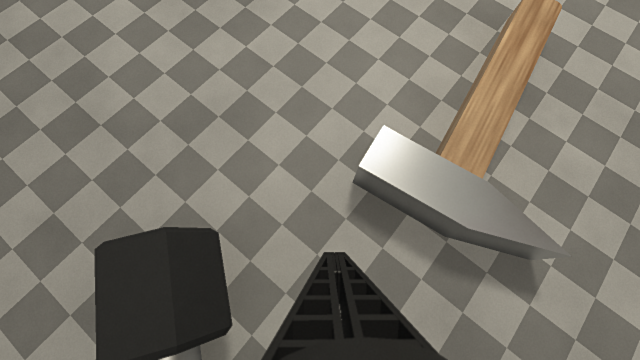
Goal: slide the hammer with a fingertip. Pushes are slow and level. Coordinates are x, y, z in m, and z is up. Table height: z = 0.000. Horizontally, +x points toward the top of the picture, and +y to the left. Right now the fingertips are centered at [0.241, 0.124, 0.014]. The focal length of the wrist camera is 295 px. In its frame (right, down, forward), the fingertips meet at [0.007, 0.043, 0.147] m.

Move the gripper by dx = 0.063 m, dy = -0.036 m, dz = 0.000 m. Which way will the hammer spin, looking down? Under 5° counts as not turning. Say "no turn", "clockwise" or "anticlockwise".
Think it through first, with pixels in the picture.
The push goes from [334, 266] to [395, 151].
In the picture, it goes mostly up.
The center of mass is at [442, 183].
The push's line passes left of the center of mass.
Pushing up, left of the center of mass, turns it clockwise.
Answer: clockwise
